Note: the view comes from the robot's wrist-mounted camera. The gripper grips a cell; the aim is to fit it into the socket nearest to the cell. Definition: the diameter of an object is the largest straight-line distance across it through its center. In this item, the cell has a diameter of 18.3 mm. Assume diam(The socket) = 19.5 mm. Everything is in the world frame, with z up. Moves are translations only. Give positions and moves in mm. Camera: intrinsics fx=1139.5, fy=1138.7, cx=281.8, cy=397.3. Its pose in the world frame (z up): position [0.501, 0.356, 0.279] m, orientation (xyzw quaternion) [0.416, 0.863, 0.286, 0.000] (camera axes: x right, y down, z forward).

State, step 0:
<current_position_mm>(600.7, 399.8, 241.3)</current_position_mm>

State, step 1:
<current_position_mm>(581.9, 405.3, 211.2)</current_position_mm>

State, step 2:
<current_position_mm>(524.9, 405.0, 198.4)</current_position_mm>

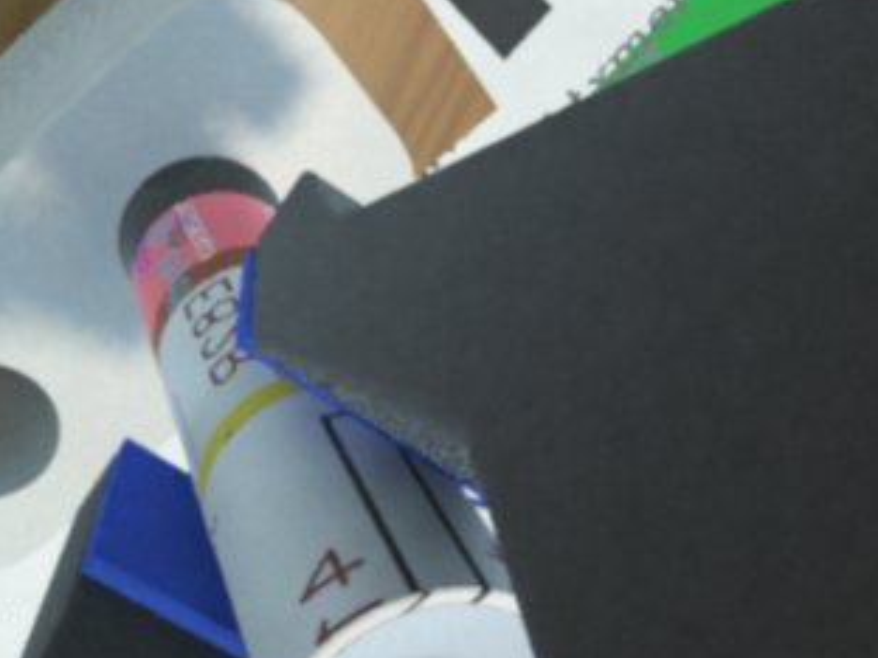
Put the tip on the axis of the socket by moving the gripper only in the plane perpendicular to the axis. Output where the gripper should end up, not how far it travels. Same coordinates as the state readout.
(524.7, 405.1, 198.4)
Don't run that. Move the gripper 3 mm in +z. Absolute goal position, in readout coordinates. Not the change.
(524.9, 405.0, 201.4)
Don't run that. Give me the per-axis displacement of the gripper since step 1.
(-57.0, -0.3, -12.8)
